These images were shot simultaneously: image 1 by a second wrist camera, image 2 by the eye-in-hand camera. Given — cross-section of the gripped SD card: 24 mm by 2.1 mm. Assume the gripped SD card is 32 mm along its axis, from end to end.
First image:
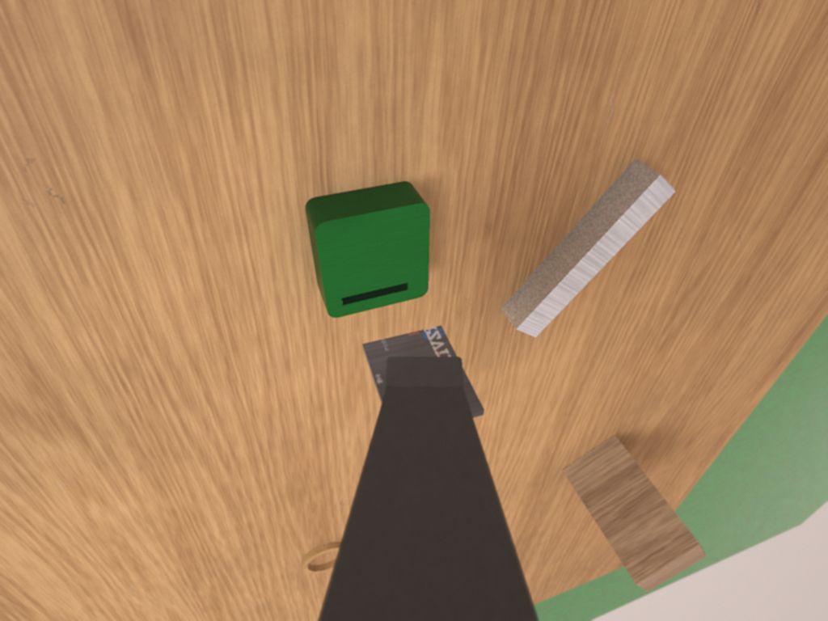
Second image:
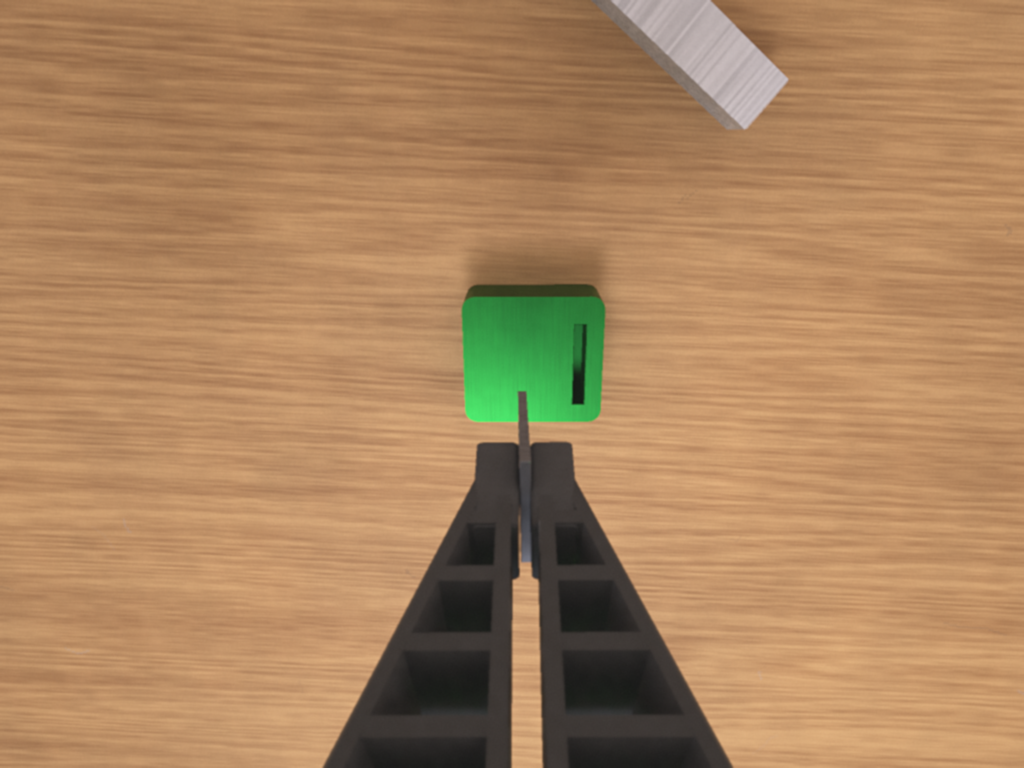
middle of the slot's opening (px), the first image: (375, 294)
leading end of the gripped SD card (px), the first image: (402, 336)
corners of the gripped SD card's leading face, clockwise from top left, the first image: (362, 343), (441, 324), (440, 329), (362, 348)
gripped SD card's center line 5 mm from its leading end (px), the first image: (407, 348)
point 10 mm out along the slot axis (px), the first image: (384, 311)
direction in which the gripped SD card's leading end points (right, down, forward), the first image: [-0.31, -0.64, 0.70]
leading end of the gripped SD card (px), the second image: (522, 435)
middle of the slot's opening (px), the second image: (579, 365)
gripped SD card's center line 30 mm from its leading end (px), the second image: (525, 508)
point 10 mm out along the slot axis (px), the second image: (582, 377)
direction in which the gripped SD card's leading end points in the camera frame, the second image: [-0.01, -0.39, 0.92]
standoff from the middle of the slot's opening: 40.4 mm
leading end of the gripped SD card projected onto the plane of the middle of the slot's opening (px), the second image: (522, 376)
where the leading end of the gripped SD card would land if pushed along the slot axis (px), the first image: (363, 258)

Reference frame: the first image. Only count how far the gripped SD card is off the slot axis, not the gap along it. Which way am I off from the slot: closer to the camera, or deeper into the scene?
Closer to the camera.

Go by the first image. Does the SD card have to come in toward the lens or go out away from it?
out

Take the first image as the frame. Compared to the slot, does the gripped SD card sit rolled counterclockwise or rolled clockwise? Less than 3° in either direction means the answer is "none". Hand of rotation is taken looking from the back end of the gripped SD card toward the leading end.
none

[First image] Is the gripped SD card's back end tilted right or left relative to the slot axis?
left
